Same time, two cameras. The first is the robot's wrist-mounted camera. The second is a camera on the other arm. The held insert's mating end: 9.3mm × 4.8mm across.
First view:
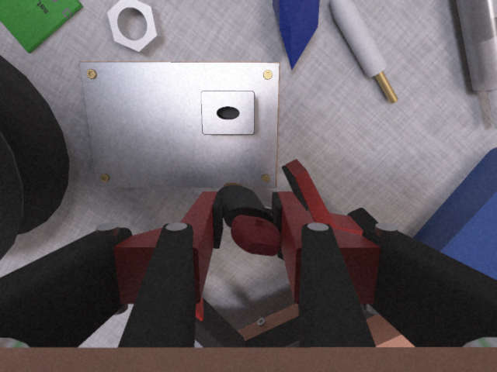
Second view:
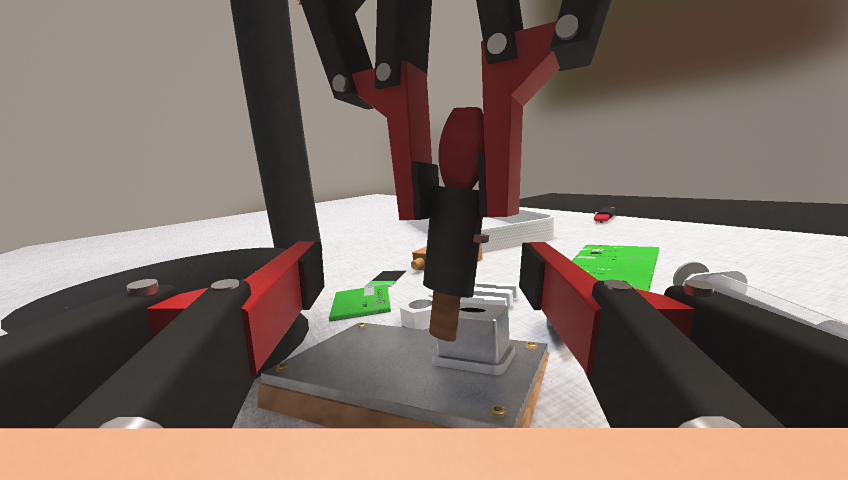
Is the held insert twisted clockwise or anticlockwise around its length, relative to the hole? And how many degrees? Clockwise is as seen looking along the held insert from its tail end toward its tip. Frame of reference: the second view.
clockwise, 12°
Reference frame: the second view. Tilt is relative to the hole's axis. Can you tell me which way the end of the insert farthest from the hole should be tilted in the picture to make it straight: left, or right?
Left
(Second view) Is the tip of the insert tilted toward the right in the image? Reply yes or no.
no
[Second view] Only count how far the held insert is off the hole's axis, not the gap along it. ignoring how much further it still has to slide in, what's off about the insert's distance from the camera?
it's too close
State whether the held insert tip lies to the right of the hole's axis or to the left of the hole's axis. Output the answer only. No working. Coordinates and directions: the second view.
left
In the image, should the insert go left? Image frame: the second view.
No
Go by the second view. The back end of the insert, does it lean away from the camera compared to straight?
No
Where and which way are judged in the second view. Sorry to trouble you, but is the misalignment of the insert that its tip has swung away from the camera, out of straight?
Yes
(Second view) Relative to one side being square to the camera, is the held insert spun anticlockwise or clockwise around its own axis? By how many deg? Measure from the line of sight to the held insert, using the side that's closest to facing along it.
clockwise, 33°
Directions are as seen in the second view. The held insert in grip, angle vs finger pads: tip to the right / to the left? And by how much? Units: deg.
left, 9°
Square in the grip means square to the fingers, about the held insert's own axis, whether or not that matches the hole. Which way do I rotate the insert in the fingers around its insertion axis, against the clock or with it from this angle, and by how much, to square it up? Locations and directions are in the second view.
Against the clock, 12°
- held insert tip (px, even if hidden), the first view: (233, 187)
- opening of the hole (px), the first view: (227, 113)
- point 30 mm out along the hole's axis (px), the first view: (222, 116)
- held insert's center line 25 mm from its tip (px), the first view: (241, 203)
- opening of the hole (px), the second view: (472, 309)
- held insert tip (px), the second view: (442, 336)
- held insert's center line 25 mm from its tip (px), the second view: (451, 254)
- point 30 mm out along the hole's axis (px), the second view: (468, 231)
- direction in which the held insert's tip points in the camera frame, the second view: [-0.10, 0.98, 0.16]
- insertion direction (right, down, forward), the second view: [0.06, 0.99, 0.10]
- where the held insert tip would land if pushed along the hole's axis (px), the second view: (442, 341)
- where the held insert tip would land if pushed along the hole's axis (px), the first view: (233, 186)
